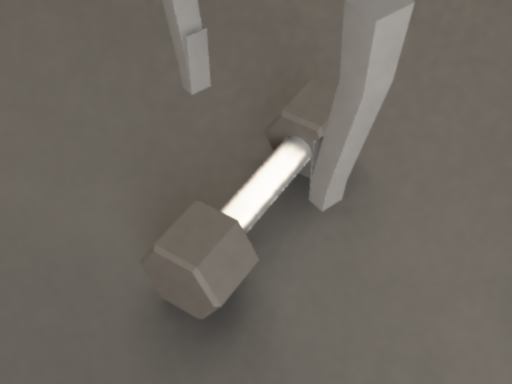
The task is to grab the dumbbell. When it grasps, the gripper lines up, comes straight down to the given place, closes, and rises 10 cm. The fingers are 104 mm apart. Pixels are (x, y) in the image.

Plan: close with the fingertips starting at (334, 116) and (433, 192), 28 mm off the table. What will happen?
A finger hits the dumbbell on the way in.
